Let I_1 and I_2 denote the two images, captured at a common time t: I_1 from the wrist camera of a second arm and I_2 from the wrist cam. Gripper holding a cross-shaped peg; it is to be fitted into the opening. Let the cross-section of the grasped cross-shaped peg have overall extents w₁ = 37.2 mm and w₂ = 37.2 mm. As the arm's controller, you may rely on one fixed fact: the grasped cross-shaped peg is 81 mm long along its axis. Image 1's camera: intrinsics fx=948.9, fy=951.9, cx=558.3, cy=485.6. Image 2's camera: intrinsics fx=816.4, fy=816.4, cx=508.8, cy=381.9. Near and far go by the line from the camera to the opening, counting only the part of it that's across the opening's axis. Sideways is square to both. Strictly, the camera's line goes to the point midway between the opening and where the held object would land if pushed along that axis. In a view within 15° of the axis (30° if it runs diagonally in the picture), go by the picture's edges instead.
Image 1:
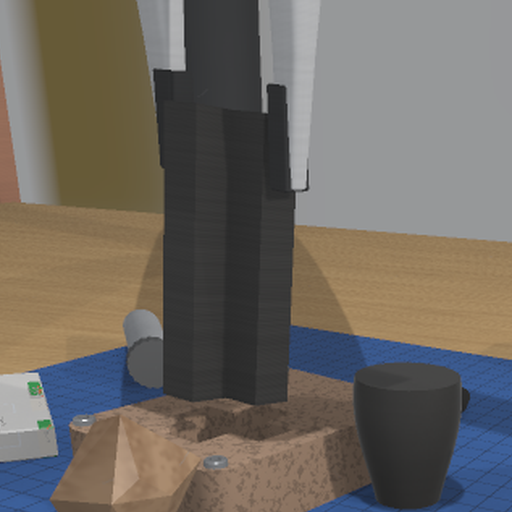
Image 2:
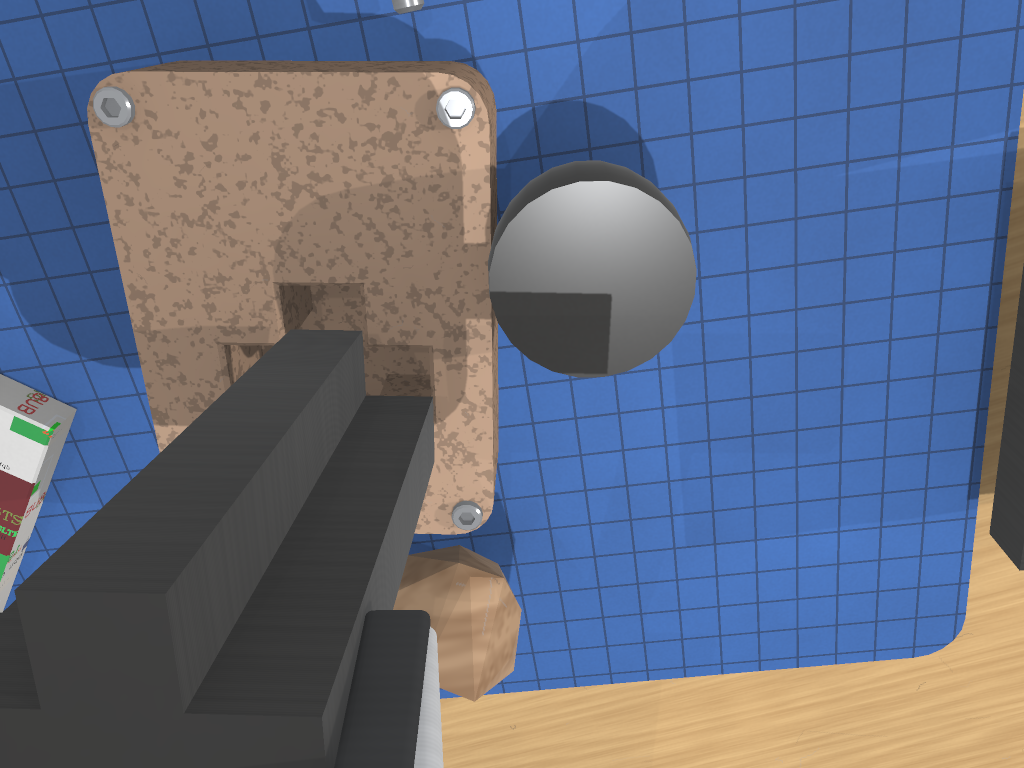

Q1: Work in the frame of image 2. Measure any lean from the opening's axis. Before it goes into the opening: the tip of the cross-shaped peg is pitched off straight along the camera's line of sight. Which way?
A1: Away from the lens

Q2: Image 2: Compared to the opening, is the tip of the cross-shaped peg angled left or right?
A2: Right.

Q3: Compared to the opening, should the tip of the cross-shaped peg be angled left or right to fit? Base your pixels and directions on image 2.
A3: Left.

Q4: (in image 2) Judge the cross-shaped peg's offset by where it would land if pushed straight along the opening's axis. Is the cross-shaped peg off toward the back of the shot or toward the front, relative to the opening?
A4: Toward the back

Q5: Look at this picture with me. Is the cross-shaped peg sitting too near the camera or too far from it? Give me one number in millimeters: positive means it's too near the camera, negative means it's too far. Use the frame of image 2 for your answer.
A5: -1.6 mm

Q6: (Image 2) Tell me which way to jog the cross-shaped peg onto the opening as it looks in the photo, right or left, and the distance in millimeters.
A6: Left, 4.4 millimeters

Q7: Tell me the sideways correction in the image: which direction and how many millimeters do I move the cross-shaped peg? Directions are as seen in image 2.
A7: Left, 4.4 mm

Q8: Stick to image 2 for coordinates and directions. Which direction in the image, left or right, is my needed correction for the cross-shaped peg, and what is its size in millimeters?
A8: Left, 4.4 mm
